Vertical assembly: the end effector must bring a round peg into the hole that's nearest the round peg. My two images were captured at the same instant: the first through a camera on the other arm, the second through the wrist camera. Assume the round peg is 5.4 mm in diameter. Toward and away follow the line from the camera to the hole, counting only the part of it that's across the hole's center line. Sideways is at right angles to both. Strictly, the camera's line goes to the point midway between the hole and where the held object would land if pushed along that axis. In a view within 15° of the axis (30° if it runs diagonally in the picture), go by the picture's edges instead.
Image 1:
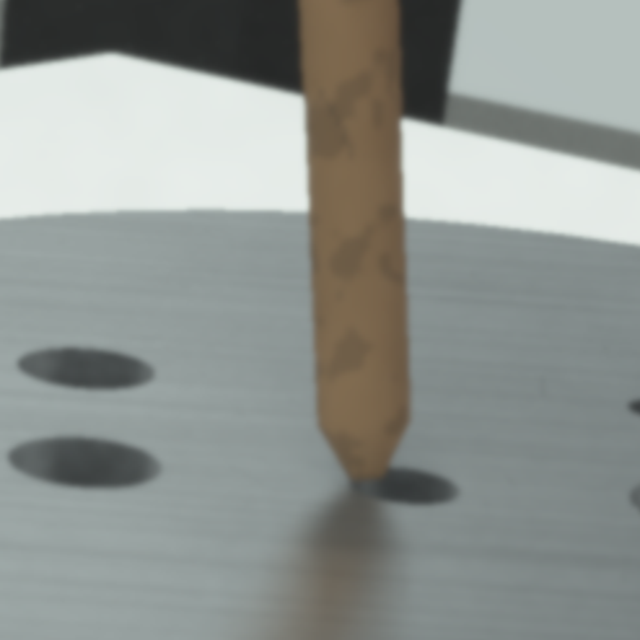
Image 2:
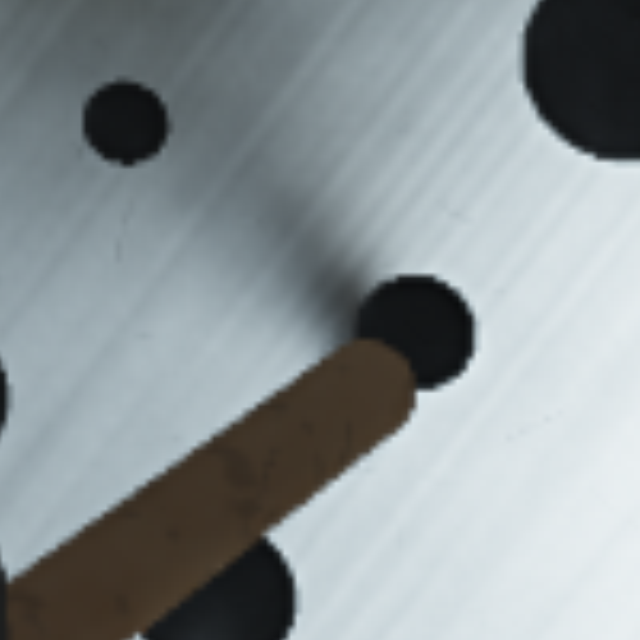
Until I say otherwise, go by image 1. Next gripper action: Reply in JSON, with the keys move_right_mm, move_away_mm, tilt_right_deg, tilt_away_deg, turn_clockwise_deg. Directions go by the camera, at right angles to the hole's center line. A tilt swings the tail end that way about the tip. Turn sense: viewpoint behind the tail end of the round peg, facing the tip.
{"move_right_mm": 2.2, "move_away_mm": 0.6, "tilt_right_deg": 10, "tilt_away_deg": -10, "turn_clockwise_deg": 0}
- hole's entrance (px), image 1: [404, 485]
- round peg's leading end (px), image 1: [366, 477]
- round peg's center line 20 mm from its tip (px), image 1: [353, 125]
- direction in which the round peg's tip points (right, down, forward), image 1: [0.09, 0.96, 0.27]
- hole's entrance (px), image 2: [416, 333]
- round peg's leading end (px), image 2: [393, 370]
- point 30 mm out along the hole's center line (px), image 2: [312, 531]
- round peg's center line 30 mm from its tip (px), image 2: [127, 568]
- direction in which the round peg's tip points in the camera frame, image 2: [0.25, -0.21, 0.95]
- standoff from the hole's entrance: 0.4 mm
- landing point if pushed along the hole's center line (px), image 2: [394, 368]
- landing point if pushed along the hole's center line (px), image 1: [365, 484]
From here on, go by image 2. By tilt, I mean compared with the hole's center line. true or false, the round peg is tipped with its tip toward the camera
true
